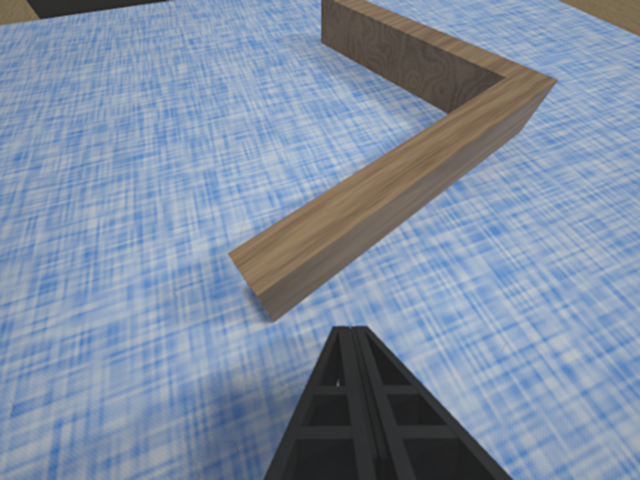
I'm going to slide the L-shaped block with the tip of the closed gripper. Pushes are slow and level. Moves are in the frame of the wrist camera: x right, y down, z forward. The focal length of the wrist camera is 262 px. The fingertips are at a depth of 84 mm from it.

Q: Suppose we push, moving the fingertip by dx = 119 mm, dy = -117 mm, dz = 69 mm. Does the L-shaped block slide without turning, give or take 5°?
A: Yes

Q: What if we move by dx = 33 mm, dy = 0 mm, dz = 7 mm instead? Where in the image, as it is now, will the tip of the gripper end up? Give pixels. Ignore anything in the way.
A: (443, 341)

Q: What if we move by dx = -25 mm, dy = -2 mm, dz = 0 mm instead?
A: (270, 342)
